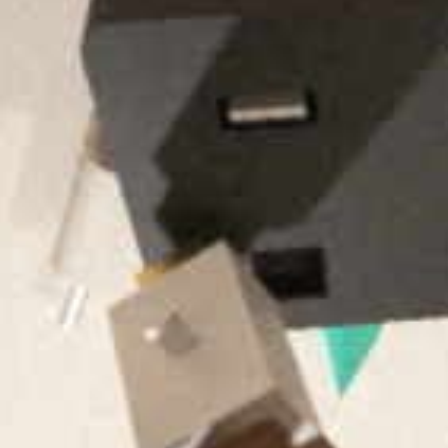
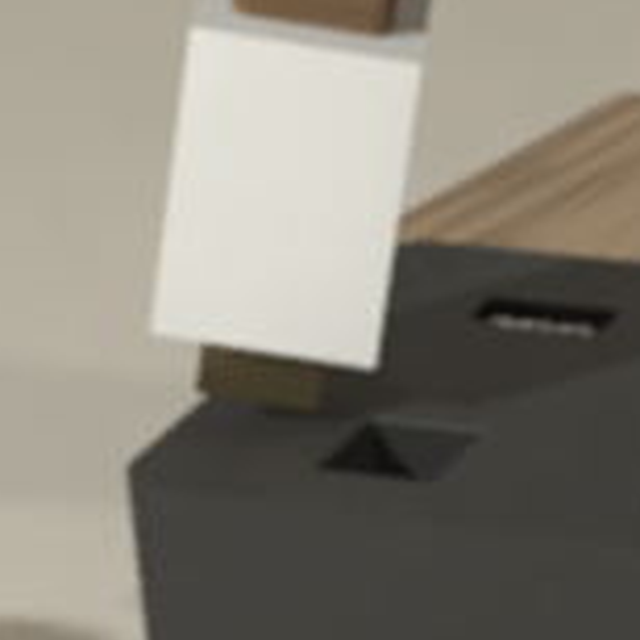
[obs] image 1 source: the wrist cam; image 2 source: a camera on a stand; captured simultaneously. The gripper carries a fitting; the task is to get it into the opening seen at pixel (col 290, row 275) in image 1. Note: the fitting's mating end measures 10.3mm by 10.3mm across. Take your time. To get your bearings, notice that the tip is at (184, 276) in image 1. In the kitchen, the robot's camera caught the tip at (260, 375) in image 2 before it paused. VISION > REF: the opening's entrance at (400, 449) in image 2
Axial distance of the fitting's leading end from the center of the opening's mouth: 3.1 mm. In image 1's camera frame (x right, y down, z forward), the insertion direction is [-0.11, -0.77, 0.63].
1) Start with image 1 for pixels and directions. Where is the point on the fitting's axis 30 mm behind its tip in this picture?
(231, 431)
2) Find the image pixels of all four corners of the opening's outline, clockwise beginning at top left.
(251, 252), (323, 247), (328, 297), (260, 302)
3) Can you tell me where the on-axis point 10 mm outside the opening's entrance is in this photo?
(292, 323)
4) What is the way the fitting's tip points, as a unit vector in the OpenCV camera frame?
[-0.34, -0.71, 0.62]
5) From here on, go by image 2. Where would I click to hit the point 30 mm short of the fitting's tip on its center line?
(307, 51)
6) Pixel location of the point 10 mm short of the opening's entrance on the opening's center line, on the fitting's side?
(389, 337)
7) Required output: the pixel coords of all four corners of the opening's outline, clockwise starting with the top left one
(315, 467), (370, 417), (484, 430), (430, 481)
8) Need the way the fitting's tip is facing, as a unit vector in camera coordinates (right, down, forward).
[-0.16, 0.85, 0.50]
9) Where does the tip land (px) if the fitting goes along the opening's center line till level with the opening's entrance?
(264, 409)
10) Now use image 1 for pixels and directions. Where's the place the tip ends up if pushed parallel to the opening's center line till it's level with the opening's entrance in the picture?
(185, 261)
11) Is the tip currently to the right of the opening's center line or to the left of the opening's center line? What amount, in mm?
left, 15.4 mm
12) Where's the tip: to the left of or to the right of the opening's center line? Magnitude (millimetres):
left, 15.4 mm
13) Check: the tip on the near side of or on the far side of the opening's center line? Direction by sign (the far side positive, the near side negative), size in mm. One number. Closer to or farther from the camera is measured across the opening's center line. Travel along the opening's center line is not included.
-2.2
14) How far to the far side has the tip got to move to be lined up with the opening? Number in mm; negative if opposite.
2.2
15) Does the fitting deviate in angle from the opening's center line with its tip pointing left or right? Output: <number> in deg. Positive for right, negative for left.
-13
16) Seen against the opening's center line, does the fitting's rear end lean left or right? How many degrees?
right, 13°
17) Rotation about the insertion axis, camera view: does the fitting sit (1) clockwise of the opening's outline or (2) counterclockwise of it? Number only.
2
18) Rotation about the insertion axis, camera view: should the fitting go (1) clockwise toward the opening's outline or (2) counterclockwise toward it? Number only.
1
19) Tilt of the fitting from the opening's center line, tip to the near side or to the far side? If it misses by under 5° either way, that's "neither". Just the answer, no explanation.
neither
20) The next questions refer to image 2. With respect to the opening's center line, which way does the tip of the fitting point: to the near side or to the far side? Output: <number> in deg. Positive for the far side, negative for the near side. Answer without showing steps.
6
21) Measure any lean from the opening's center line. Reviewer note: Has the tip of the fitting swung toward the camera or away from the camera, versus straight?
The tip has swung 6° away from the camera.
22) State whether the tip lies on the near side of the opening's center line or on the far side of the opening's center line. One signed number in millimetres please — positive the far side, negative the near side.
11.0
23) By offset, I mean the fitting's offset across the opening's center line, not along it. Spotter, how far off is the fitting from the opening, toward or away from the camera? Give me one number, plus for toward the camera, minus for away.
-11.0 mm
